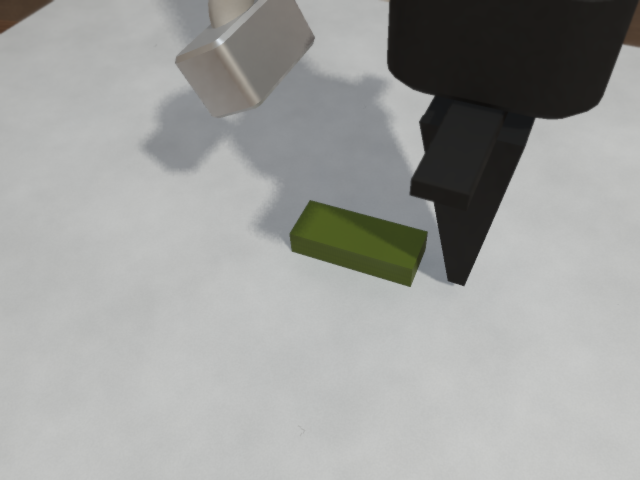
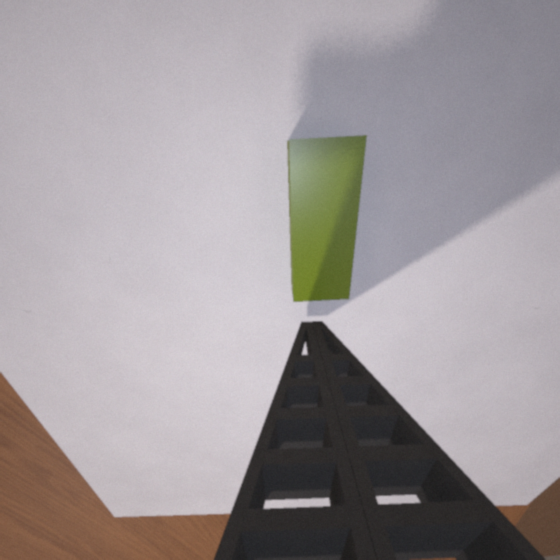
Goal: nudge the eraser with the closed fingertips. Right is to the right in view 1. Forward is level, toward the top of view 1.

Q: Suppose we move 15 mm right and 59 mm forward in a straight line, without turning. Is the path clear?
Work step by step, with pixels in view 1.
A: Path of the gripper's tip: (459, 275) to (471, 180)
Height above the table: 7 mm to 7 mm
Nothing is in the way.
Answer: Yes
